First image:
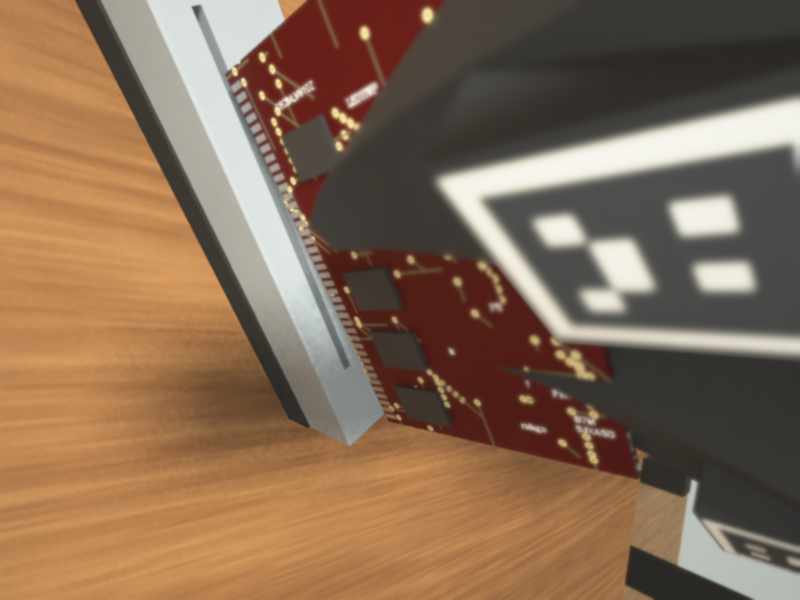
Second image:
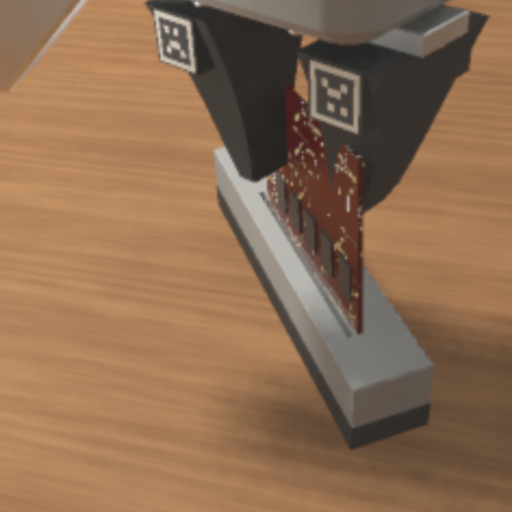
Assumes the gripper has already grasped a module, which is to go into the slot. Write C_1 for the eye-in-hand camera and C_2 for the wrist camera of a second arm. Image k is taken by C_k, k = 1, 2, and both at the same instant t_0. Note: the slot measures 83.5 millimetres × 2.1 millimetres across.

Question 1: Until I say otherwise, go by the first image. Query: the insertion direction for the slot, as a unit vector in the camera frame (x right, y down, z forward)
[-0.70, -0.11, 0.70]
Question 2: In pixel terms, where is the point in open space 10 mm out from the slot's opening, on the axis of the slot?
(310, 215)
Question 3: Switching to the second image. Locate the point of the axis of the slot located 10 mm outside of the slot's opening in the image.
(300, 236)
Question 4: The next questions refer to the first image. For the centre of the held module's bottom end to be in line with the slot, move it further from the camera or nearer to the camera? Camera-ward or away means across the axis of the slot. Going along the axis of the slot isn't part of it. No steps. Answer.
nearer
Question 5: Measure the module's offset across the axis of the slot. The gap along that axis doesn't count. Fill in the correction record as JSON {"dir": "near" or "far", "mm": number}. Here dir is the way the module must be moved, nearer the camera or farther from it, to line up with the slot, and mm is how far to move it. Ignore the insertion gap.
{"dir": "near", "mm": 4.0}
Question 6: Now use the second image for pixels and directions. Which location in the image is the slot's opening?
(301, 257)
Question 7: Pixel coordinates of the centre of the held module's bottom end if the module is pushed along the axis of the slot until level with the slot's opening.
(310, 279)
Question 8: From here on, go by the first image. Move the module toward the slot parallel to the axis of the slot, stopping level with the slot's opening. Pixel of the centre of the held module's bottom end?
(299, 266)
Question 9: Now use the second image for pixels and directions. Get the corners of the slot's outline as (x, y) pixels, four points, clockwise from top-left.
(260, 194), (265, 193), (351, 333), (345, 334)
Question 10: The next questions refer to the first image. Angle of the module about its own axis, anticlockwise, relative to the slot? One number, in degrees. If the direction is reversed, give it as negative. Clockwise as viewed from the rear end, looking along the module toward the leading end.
-1
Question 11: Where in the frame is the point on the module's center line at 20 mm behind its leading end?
(378, 259)
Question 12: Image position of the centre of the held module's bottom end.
(319, 268)
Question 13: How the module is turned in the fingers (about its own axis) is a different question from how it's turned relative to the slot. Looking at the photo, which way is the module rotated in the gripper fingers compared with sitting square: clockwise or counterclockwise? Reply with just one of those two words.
clockwise
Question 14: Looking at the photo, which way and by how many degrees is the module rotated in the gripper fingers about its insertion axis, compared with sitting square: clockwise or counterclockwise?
clockwise, 28°
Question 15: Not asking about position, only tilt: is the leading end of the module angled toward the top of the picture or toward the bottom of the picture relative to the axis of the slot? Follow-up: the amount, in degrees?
8° down
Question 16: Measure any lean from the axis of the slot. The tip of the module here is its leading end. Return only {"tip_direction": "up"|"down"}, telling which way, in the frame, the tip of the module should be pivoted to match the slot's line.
{"tip_direction": "up"}
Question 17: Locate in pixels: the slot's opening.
(284, 216)
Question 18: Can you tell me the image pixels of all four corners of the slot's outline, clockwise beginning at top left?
(194, 15), (204, 13), (348, 360), (342, 365)
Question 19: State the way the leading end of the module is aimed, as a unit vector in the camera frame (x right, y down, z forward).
[-0.68, 0.02, 0.73]
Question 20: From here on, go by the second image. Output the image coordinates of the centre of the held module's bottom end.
(310, 262)
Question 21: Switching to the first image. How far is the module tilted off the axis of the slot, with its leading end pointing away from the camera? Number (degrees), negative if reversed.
2
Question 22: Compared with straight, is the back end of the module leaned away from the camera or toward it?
Toward the camera
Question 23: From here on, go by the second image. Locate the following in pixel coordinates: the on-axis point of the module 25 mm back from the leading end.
(307, 199)
